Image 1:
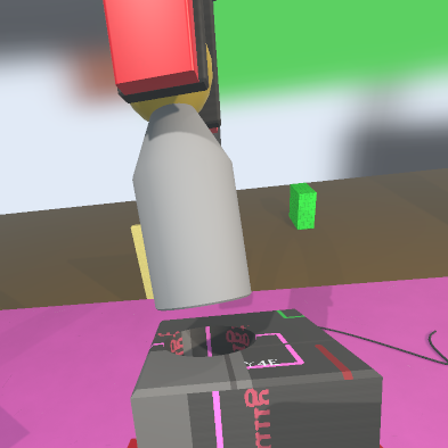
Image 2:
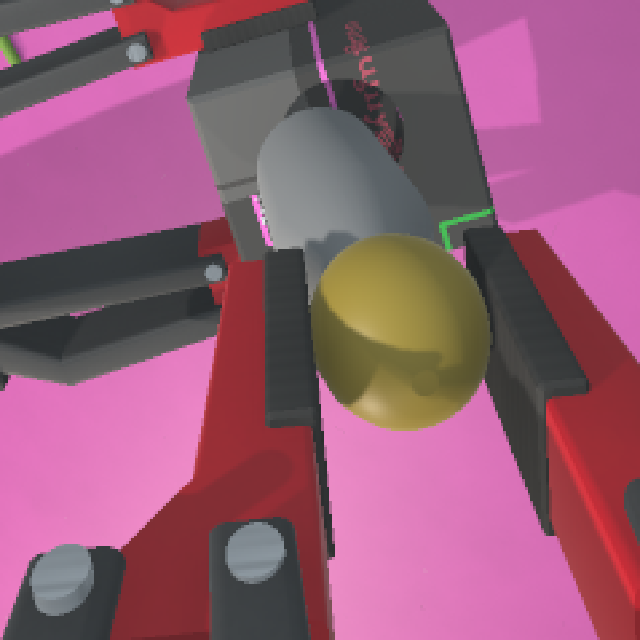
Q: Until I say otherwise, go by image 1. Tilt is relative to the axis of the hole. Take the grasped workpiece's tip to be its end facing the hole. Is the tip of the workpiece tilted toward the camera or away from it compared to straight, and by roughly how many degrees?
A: Toward the camera, 7.4°

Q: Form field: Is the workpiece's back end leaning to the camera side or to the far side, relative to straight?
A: The back end leans 7.4° to the far side.

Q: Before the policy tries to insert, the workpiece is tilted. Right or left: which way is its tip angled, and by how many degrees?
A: Right, 4.3 degrees

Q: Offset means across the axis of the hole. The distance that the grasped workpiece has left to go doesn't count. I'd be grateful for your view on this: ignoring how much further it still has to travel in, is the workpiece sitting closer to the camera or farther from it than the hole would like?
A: closer

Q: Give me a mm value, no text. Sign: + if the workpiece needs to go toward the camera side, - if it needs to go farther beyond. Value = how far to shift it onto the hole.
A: -5.7

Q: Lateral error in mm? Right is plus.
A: -0.7 mm
